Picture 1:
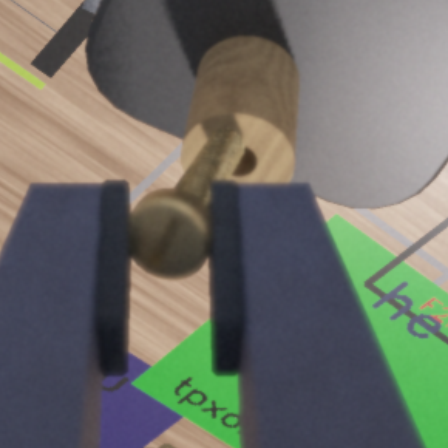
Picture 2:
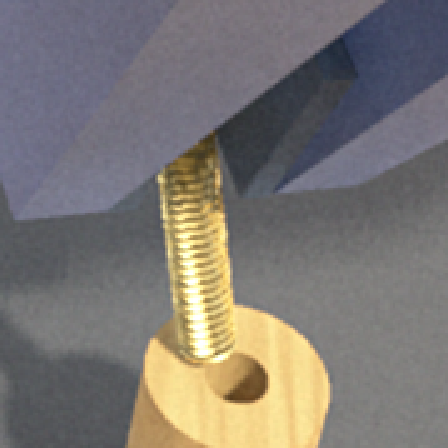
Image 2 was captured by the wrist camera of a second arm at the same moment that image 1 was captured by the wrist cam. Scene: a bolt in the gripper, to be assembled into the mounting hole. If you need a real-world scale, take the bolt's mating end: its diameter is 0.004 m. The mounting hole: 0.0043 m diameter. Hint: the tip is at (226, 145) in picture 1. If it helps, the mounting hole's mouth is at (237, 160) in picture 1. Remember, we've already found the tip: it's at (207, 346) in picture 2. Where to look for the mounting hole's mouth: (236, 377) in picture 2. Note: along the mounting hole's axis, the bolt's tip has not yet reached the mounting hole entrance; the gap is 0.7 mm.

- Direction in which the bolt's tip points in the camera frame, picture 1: [0.27, -0.27, 0.92]

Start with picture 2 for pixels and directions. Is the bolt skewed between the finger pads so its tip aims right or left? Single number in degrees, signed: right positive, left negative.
15
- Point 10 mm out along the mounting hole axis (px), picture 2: (261, 273)
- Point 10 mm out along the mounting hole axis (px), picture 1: (228, 221)
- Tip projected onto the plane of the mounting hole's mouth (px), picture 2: (206, 353)

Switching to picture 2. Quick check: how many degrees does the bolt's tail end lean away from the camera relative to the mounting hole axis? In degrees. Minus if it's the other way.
8

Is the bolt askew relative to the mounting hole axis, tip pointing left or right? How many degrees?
Right, 15°

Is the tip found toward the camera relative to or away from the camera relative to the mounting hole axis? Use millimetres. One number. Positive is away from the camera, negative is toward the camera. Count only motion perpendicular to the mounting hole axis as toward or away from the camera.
1

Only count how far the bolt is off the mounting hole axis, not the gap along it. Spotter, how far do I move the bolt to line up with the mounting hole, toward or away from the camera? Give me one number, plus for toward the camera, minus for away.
+1 mm

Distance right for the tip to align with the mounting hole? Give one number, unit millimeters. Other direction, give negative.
2
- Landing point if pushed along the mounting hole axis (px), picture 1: (227, 141)
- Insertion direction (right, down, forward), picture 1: [0.14, -0.53, 0.84]

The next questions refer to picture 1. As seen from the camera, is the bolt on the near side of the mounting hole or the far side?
near
